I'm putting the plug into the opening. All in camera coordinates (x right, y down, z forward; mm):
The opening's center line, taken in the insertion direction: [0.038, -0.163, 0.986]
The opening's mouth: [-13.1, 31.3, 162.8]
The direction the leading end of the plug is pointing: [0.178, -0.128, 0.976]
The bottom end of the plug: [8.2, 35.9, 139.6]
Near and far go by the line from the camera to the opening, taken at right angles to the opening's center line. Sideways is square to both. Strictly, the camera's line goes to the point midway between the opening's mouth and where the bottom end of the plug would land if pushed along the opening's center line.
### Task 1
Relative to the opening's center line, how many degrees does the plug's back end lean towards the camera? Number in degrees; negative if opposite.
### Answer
+1
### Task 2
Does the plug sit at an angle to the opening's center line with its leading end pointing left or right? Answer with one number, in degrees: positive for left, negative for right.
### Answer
-8
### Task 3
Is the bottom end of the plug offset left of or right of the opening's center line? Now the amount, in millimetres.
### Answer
Right, 22 mm
